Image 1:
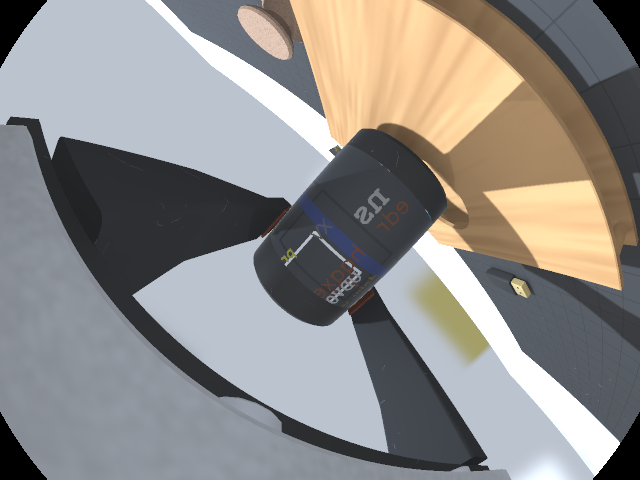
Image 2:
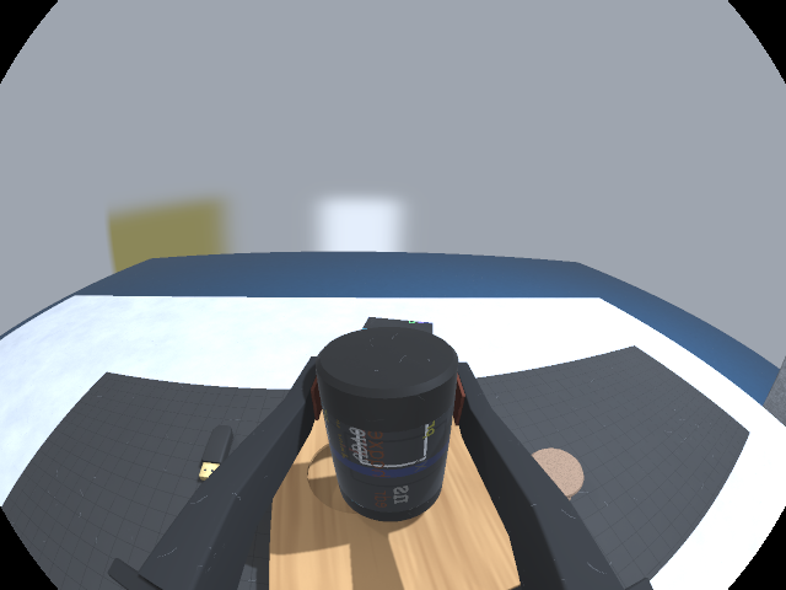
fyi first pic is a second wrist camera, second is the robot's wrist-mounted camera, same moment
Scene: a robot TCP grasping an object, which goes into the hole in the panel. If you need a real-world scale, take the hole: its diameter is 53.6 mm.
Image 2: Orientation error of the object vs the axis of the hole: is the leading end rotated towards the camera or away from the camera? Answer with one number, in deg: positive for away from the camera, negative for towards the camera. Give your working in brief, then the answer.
If it were straight, the object would be seen about 32° from end-on
It's seen about 36° from end-on
Its tail end leans 36 - 32 = 4° away from the camera, so its leading end points towards the camera
=> -4

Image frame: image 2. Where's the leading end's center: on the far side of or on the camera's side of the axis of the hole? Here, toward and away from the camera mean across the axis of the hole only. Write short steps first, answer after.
Image 2: leading end at (390, 481), hole at (356, 471)
Image 1: leading end at (404, 167), hole at (427, 191)
Let g be the gap along the axis, d the offset away from image 2's camera, and s the offset to the right in image 2
s ≈ 18.0 mm
In image 2 it looks -6.9 mm out along the axis: 0.56 g + 0.82 d - 0.08 s = -6.9
In image 1 it looks -0.9 mm out along the axis: 0.94 g + 0.32 d - 0.09 s = -0.9
Solving: g = 4.0 mm, d = -9.4 mm
=> camera's side

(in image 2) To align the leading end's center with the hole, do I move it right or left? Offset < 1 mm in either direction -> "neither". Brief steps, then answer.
Leading end at (390, 481), hole at (356, 471)
Gap along the axis ≈ 4.0 mm
Pushed straight in, it lands at (390, 485)
Its miss has a component of 34.1 px right
Scale that way ≈ 1.89 px/mm
Offset = 34.1 / 1.89 = 18.0 mm
=> left
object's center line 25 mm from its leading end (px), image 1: (368, 207)
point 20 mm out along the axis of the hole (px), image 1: (401, 218)
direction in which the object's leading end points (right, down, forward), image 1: [0.66, -0.72, -0.22]
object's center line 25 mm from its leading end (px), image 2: (389, 450)
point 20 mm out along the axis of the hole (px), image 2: (354, 450)
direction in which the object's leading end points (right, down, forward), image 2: [0.02, 0.97, 0.26]
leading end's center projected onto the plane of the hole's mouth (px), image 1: (410, 161)

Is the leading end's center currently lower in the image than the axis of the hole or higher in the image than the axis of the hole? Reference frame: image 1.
higher

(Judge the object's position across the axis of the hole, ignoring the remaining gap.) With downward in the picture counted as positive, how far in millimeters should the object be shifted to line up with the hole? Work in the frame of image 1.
+15.7 mm

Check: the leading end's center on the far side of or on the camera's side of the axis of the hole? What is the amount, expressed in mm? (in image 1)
12.8 mm to the camera's side

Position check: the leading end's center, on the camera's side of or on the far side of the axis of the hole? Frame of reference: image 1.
camera's side

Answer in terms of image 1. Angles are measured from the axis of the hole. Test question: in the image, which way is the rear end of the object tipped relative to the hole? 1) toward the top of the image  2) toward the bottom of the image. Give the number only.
2

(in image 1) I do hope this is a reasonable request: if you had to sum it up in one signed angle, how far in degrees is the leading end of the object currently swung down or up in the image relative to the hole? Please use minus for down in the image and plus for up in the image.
+2°
